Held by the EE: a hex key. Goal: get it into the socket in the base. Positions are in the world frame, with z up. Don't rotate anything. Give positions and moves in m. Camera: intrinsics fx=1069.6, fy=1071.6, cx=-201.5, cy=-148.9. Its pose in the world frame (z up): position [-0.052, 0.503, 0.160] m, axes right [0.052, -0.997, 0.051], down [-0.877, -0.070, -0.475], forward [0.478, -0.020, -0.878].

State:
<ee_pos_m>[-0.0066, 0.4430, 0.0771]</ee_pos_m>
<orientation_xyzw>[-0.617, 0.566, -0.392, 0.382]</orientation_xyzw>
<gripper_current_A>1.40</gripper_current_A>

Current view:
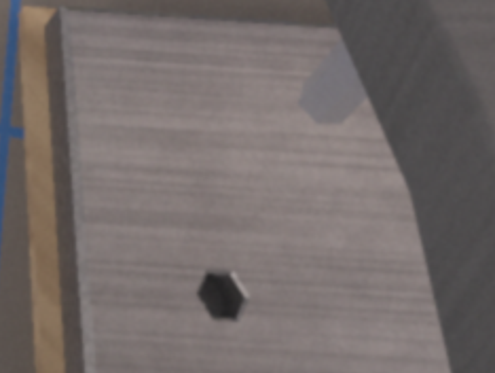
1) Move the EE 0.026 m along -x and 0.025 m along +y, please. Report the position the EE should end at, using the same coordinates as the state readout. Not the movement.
[-0.0326, 0.4680, 0.0771]

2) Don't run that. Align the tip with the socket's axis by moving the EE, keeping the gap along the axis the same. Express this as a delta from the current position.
[-0.0164, 0.0004, 0.0000]

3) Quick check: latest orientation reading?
[-0.617, 0.566, -0.392, 0.382]
